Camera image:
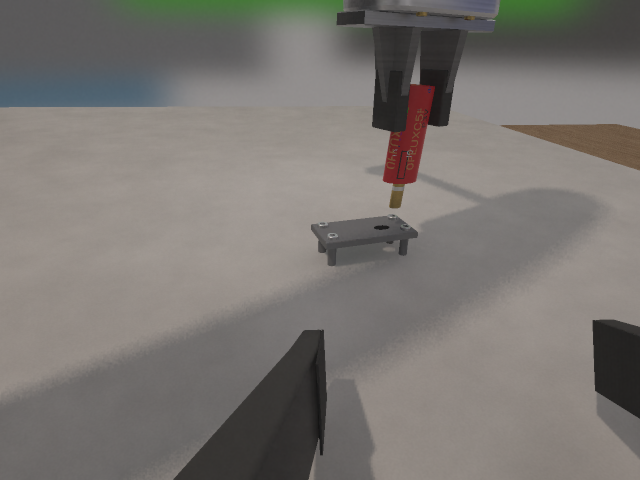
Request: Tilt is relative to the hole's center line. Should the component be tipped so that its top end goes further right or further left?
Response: left

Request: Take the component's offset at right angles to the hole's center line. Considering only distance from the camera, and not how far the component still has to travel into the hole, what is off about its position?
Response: It is too far from the camera

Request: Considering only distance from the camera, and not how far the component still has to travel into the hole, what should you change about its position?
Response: Move it closer to the camera

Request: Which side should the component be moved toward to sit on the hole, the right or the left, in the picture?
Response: left

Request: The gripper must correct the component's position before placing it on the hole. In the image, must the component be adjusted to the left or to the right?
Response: To the left

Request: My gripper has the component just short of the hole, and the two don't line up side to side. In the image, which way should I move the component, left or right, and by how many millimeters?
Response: Left, 6.6 mm
